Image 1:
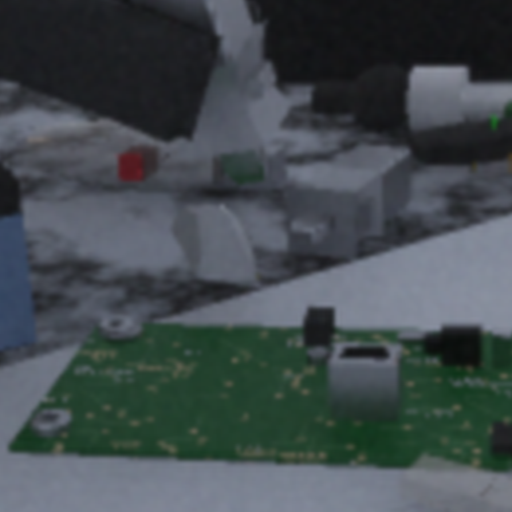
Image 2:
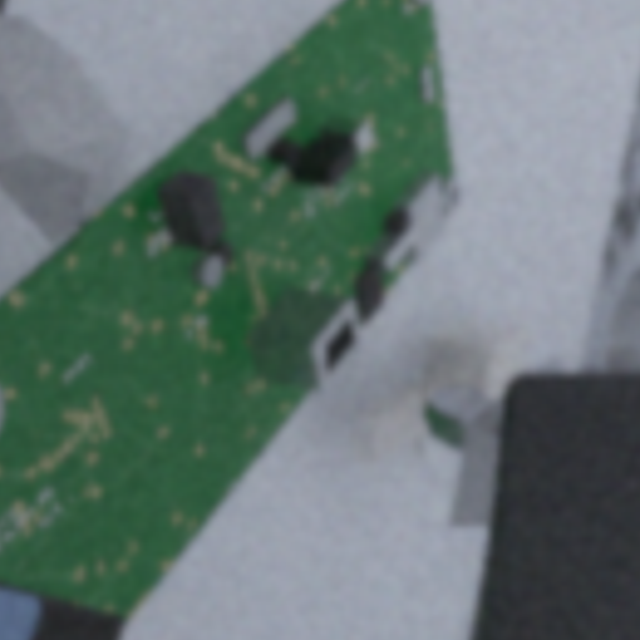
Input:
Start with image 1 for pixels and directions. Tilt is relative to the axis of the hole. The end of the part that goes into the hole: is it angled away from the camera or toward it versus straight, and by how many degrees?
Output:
Away from the camera, 8.8°

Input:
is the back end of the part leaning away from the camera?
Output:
no

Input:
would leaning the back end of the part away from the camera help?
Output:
yes

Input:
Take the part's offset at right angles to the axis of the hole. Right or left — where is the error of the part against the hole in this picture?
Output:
Left

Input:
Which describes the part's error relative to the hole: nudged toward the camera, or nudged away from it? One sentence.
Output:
It's nudged away from the camera.

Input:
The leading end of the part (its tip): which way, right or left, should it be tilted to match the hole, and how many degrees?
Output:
Left, 14.9°

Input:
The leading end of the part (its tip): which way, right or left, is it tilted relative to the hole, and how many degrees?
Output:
Right, 14.9°

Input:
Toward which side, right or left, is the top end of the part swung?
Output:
left
